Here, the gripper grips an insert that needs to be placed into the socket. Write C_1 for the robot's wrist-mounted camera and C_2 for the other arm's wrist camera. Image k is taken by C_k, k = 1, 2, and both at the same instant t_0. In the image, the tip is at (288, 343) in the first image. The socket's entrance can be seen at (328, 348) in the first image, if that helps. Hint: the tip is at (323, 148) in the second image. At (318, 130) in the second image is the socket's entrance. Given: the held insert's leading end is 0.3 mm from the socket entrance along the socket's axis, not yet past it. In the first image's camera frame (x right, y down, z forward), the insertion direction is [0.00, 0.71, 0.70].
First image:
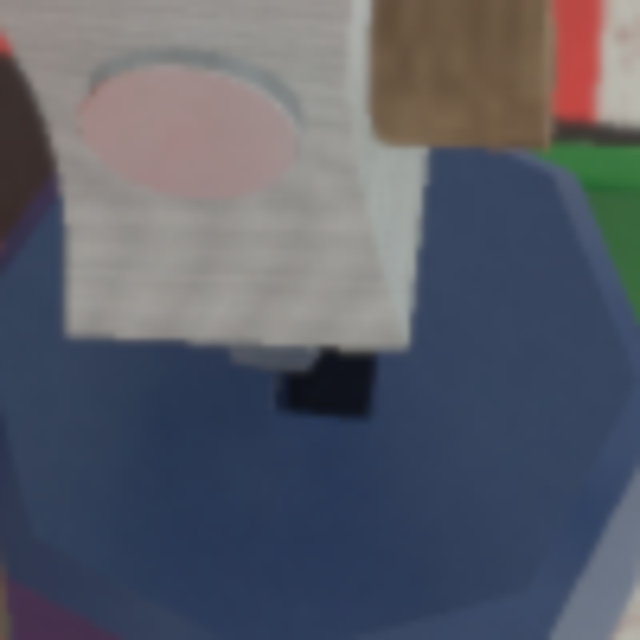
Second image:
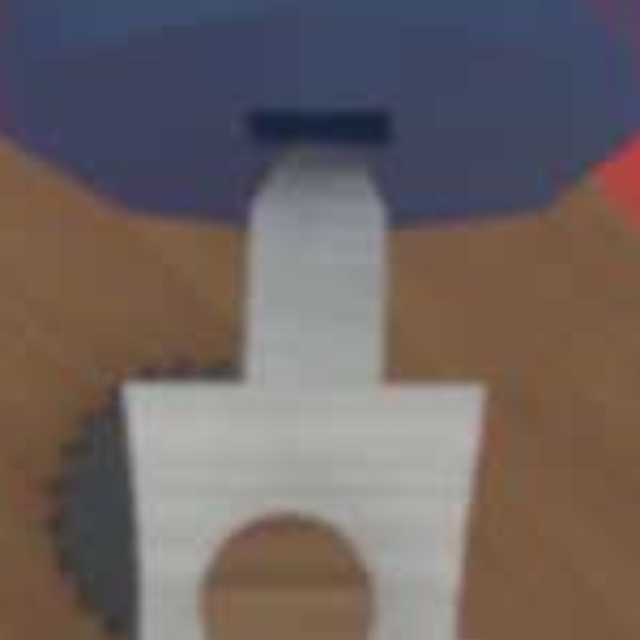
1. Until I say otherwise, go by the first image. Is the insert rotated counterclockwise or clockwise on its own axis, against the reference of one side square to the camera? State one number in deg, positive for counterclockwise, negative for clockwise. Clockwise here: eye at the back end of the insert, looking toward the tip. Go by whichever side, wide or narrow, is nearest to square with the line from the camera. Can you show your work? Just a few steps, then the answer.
Across its tip, its midline runs from (270, 343) to (307, 344)
Square to the camera, that would run from (270, 347) to (307, 340)
So it's rolled about 16° clockwise
=> -16
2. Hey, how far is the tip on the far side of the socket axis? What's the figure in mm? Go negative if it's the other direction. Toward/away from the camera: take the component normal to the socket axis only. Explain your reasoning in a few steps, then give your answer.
The first image: tip at (288, 343), socket at (328, 348)
The second image: tip at (323, 148), socket at (318, 130)
Let g be the gap along the axis, d the offset away from the first image's camera, and s the offset to the right in the first image
s ≈ -2.6 mm
In the first image it looks 0.2 mm out along the axis: 0.52 g + 0.85 d + 0.01 s = 0.2
In the second image it looks 1.2 mm out along the axis: 0.93 g + 0.06 d - 0.36 s = 1.2
Solving: g = 0.3 mm, d = 0.1 mm
=> 0.1
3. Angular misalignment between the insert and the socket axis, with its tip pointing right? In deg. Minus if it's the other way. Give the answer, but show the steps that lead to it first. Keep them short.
Tip at (288, 343)
30 mm back along its center line: (232, 59)
If it were straight, that would be at (293, 66)
The difference has a component of 61.1 px left
At about 17.18 px/mm, that's 61.1 / 17.18 = 3.6 mm
Its back end leans asin(3.6 / 30) = 7° that way, so its tip points right
=> 7
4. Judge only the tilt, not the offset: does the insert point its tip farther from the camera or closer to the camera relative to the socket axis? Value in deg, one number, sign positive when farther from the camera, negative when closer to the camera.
-1
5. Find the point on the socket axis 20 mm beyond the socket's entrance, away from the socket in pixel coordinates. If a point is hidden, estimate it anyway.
(334, 171)
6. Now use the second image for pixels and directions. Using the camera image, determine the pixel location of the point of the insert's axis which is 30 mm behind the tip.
(307, 610)
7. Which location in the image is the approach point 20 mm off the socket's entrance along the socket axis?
(308, 428)
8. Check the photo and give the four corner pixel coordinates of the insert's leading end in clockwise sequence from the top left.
(291, 143), (351, 144), (353, 152), (294, 152)
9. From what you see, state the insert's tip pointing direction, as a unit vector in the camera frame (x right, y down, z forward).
[0.01, -0.95, 0.33]
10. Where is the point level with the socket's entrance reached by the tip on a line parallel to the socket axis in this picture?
(323, 143)
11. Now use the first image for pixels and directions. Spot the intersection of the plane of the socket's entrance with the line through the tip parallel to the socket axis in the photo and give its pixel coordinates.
(288, 346)
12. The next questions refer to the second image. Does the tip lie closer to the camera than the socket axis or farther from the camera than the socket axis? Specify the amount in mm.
farther, 2.6 mm
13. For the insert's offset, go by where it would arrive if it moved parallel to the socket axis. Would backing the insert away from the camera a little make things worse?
Yes
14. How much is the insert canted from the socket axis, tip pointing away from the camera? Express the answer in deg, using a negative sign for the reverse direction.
-7
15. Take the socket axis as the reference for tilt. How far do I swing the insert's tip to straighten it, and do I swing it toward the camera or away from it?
7°, away from the camera
